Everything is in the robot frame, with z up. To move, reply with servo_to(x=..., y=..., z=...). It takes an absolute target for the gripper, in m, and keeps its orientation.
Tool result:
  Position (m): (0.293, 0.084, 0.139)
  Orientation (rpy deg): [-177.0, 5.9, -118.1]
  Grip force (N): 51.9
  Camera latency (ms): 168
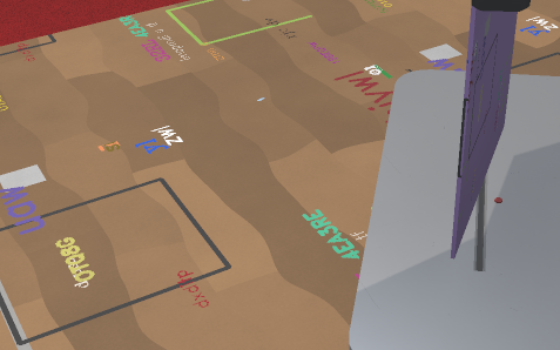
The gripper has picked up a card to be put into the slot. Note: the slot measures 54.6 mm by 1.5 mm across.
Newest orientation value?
[-177.0, 5.9, -118.1]
